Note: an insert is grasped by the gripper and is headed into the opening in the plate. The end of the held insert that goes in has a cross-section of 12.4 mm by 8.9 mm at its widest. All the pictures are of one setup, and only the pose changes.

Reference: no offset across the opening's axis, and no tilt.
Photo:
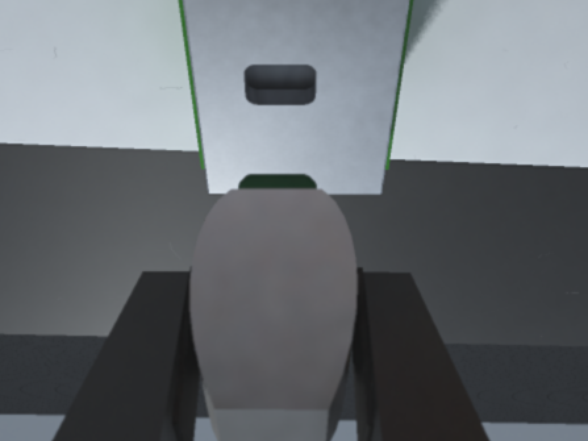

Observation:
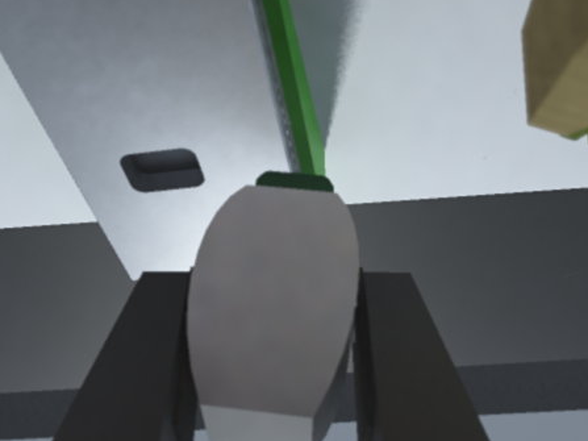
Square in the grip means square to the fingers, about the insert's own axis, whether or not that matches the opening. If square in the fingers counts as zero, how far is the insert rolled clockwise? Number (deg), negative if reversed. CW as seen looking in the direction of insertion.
0
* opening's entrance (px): [162, 171]
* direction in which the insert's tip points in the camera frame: [0.13, -0.77, 0.63]

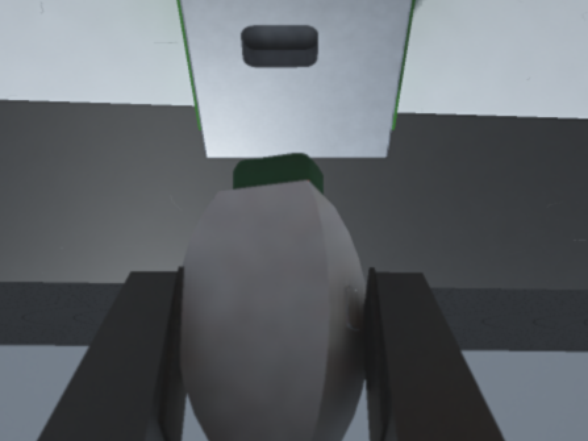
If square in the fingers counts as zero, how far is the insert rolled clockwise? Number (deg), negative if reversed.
-20
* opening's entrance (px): [279, 47]
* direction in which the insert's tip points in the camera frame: [0.00, -0.95, 0.31]

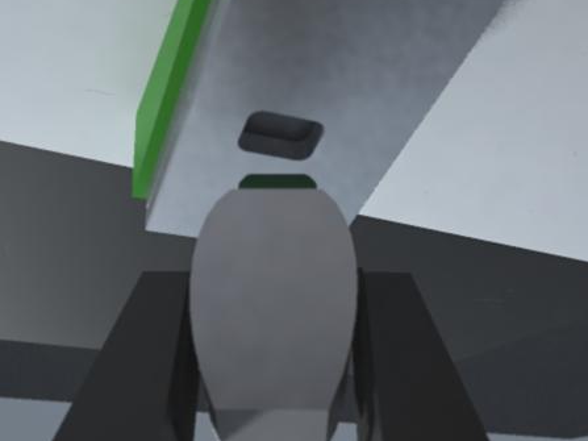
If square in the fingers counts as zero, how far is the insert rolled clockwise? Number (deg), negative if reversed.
0
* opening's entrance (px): [281, 136]
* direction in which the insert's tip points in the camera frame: [0.01, -0.76, 0.65]

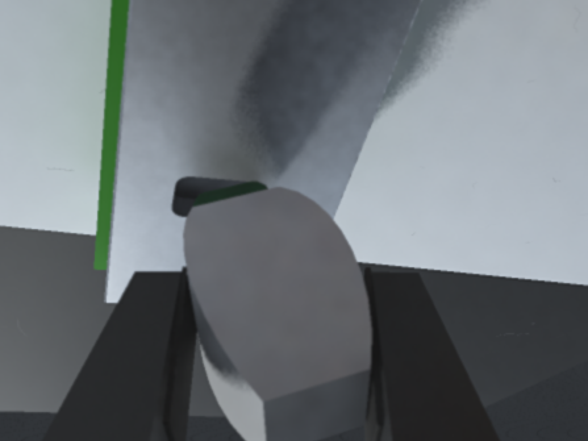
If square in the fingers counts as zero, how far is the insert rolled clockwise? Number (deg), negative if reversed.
-1
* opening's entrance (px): [213, 199]
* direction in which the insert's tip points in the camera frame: [-0.32, -0.64, 0.70]

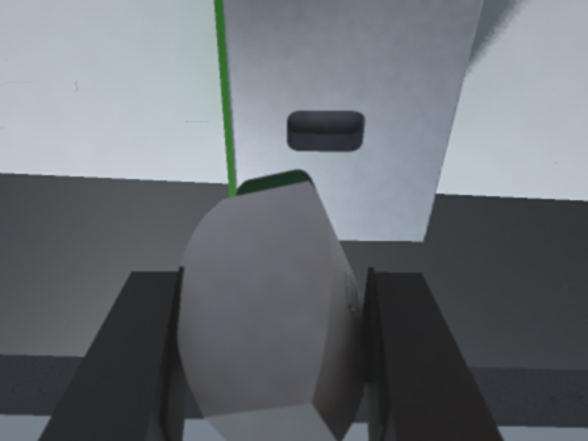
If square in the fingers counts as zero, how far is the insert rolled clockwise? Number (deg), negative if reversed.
-18
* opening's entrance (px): [325, 131]
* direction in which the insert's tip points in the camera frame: [0.01, -0.76, 0.65]

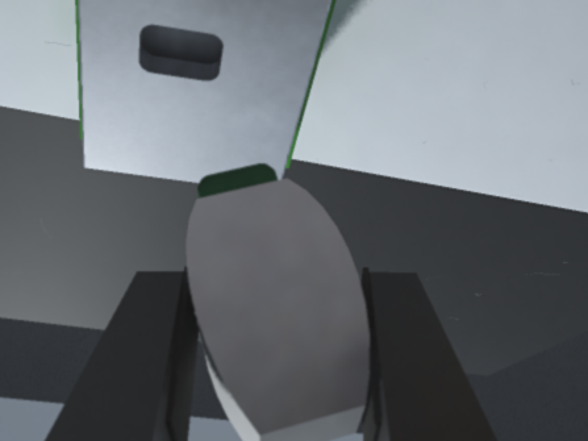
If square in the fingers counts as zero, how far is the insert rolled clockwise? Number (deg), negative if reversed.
1
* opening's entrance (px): [180, 53]
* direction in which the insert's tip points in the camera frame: [-0.28, -0.81, 0.51]

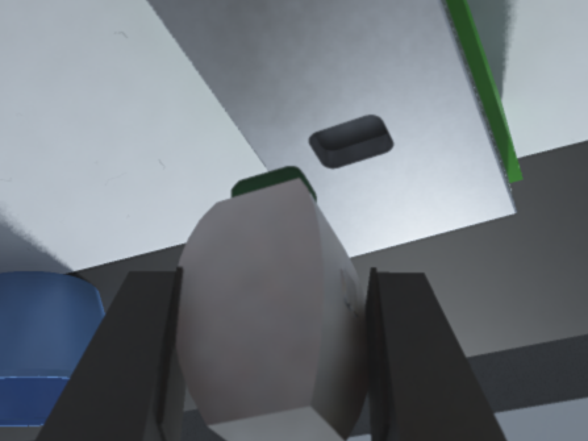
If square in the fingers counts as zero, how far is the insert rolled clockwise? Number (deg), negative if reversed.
-22
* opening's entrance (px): [351, 142]
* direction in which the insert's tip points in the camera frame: [-0.02, -0.78, 0.62]
